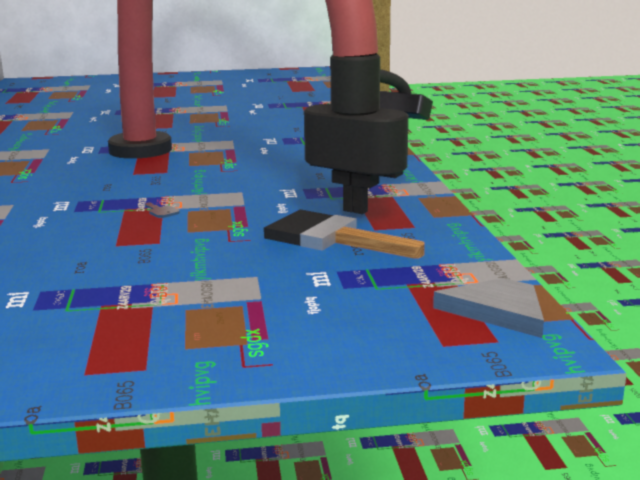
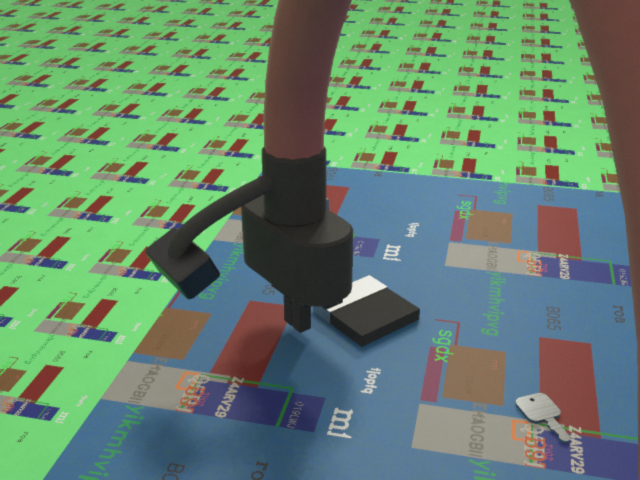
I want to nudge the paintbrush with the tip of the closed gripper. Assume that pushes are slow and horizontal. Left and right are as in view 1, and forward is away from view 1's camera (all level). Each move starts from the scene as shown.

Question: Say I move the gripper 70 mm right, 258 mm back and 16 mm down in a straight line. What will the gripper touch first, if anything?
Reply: The paintbrush

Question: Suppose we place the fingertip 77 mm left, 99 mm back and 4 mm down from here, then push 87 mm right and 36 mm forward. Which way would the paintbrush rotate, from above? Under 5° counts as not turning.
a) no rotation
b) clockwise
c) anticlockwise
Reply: c

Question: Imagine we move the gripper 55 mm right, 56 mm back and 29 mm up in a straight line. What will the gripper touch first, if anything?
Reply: Nothing

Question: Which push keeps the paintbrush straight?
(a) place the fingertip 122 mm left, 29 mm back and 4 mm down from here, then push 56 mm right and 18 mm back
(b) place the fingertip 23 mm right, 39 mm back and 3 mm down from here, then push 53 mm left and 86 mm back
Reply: (a)

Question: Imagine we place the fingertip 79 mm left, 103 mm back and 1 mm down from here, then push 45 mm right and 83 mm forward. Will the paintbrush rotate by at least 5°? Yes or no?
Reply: Yes

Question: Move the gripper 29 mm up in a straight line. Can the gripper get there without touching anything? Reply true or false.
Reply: true

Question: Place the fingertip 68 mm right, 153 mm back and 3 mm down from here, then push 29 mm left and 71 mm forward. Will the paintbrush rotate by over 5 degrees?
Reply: Yes

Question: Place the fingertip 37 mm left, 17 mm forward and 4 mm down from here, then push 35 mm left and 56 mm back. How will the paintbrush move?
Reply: It slides, and turns counterclockwise by about 25° (seen from above).

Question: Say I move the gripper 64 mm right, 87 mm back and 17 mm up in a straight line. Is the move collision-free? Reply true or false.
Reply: true

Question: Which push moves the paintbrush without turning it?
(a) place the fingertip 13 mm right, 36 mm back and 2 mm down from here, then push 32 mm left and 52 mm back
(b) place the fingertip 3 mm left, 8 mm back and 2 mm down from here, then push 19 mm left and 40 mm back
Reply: (b)

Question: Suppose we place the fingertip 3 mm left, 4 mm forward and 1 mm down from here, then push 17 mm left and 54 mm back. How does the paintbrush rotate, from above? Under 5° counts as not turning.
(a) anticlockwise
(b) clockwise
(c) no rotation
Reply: c

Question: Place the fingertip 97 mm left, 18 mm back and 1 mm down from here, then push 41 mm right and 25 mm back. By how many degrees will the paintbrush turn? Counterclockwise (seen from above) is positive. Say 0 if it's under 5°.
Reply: 0

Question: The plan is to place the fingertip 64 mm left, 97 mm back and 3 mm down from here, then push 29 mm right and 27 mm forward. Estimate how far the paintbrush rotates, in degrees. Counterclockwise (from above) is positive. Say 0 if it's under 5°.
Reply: 0
